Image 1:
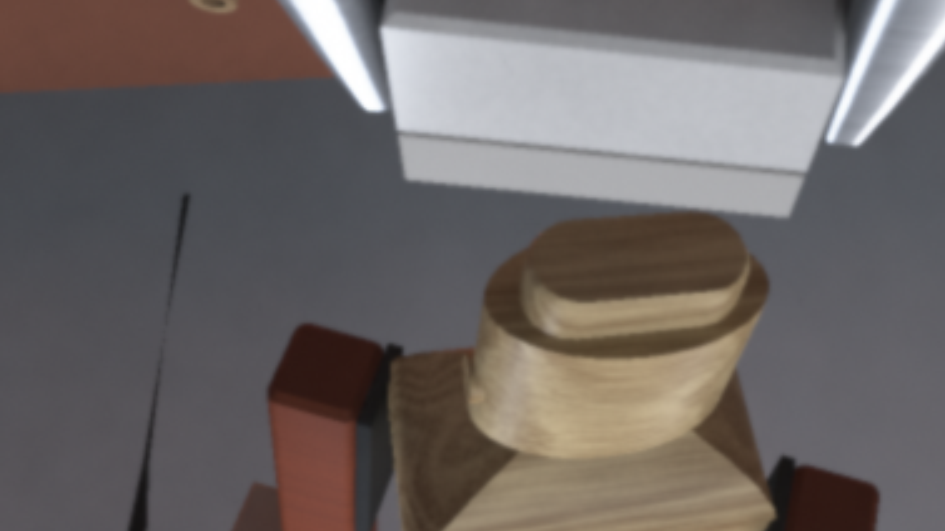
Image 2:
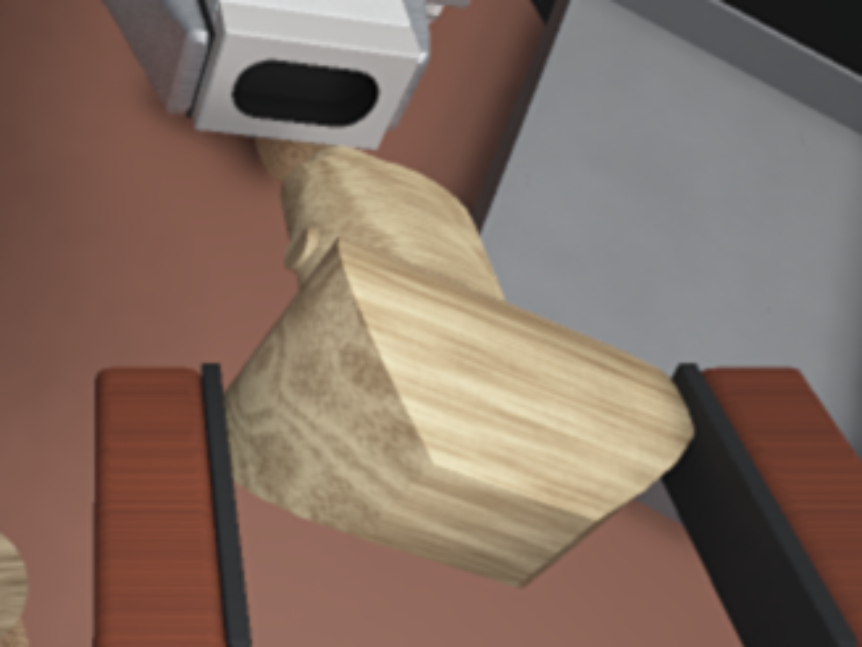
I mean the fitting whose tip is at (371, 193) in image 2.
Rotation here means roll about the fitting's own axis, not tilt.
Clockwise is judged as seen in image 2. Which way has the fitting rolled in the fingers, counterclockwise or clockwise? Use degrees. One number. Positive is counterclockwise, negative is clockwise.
-25
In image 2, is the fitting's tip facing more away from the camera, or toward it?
away
